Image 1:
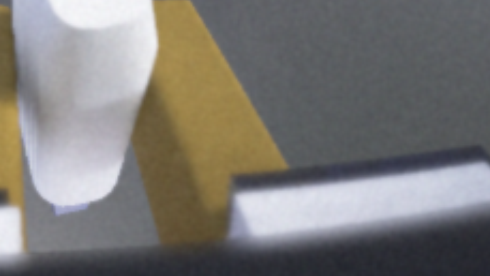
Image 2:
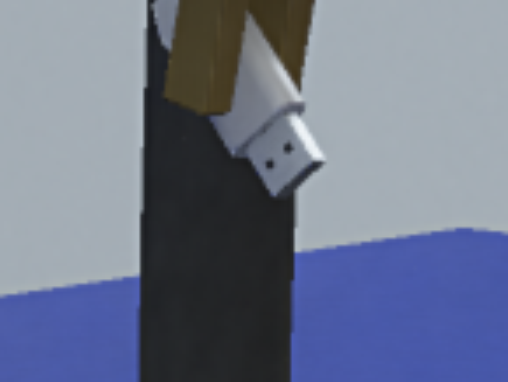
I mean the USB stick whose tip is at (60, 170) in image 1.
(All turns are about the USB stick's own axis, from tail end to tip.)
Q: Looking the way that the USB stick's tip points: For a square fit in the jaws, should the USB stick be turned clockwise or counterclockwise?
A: Clockwise

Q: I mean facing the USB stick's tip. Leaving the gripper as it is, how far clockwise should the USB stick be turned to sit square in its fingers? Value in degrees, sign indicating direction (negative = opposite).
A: -9.9

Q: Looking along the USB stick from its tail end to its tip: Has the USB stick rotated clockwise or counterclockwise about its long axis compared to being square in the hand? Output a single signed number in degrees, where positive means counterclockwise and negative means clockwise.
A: 9.9

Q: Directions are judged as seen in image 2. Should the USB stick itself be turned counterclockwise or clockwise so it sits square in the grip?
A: Counterclockwise
